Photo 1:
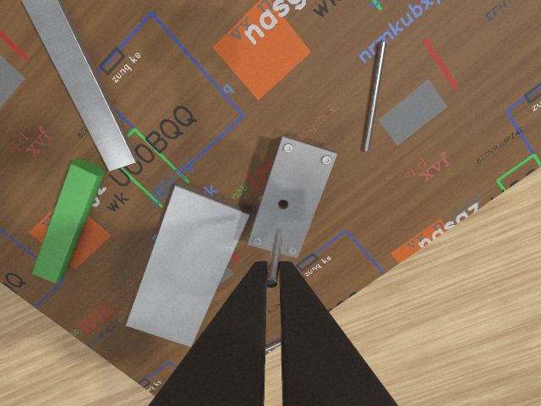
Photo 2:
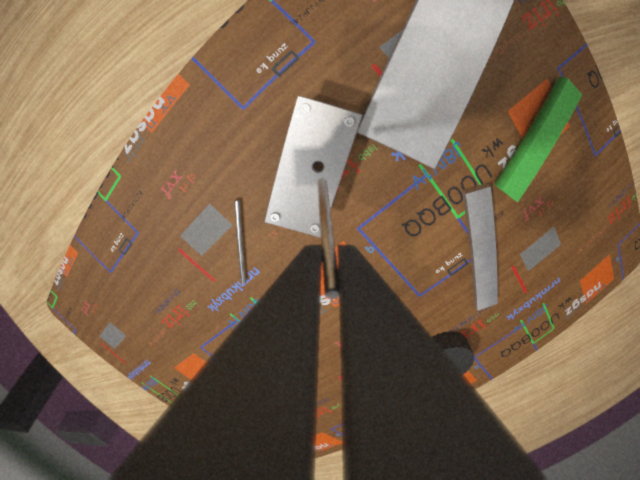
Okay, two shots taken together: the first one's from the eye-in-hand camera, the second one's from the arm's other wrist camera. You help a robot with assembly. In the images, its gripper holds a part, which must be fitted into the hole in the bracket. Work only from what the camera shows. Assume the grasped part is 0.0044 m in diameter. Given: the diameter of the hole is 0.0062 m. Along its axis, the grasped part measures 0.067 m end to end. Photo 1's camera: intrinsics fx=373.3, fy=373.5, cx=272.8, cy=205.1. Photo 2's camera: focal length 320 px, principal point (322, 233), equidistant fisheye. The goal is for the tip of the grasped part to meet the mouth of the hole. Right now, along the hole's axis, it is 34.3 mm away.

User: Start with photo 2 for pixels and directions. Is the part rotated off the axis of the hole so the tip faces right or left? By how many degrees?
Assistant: 4° left
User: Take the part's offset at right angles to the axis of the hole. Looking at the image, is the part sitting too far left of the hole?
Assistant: No
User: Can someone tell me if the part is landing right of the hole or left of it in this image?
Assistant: It's landing right of it.
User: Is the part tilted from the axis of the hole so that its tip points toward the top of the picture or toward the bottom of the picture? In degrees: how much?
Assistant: 10° up
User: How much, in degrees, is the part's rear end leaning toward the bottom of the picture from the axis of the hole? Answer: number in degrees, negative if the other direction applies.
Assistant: 10
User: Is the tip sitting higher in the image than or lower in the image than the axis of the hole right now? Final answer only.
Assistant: Higher
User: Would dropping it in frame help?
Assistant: Yes
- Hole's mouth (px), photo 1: (283, 204)
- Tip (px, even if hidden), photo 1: (279, 231)
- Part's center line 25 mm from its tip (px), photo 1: (277, 246)
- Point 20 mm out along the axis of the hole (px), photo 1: (284, 217)
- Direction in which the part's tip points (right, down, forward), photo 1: [0.06, -0.22, 0.97]
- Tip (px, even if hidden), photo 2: (322, 182)
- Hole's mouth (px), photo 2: (318, 166)
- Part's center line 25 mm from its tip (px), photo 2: (324, 212)
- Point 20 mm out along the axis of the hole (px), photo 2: (316, 177)
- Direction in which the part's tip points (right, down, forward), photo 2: [-0.04, -0.59, 0.81]
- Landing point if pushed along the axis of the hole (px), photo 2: (323, 163)
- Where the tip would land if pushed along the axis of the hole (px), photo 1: (278, 207)
